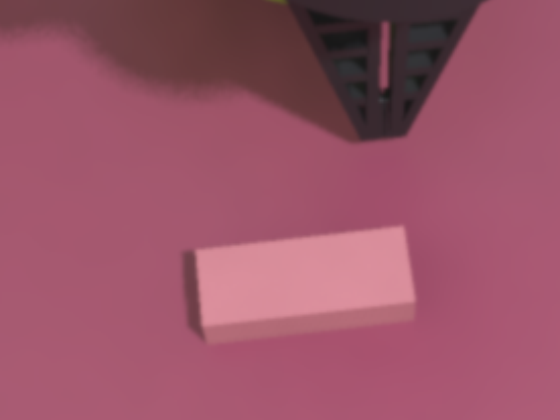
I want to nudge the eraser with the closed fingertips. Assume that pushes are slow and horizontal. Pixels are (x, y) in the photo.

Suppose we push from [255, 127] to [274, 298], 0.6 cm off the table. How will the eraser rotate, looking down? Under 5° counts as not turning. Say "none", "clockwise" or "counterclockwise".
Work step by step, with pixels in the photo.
In the photo, it goes mostly down.
The center of mass is at [305, 285].
The push's line passes left of the center of mass.
Pushing down, left of the center of mass, turns it counterclockwise.
Answer: counterclockwise
